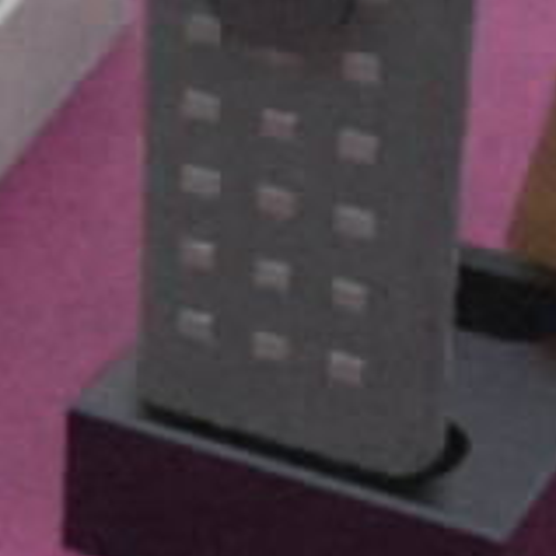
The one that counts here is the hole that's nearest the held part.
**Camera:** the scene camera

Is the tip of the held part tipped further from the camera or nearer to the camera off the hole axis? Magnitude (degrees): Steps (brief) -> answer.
Tip at (287, 419)
50 mm back along its center line: (301, 121)
If it were straight, that would be at (310, 113)
The difference has a component of 7.7 px nearer to the camera
At about 3.49 px/mm, that's 7.7 / 3.49 = 2.2 mm
Its top leans asin(2.2 / 50) = 3° that way, so its tip points further from the camera
So: 3° further
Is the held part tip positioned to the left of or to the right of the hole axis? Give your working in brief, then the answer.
Tip at (287, 419), hole at (300, 412)
Gap along the axis ≈ 0.5 mm
Pushed straight in, it lands at (287, 422)
Its miss has a component of 12.0 px to the left
Scale that way ≈ 6.98 px/mm
Offset = 12.0 / 6.98 = 1.7 mm
So: Left
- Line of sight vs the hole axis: 57°
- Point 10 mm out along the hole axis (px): (304, 353)
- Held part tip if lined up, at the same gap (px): (300, 409)
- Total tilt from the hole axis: 3°
